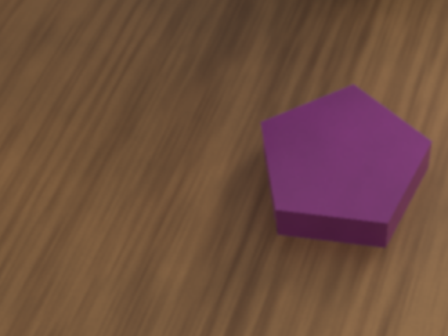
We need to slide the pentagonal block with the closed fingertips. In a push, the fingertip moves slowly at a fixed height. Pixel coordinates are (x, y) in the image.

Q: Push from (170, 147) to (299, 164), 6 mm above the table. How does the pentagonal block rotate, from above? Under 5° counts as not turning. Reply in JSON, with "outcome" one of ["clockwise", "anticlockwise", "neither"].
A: {"outcome": "neither"}
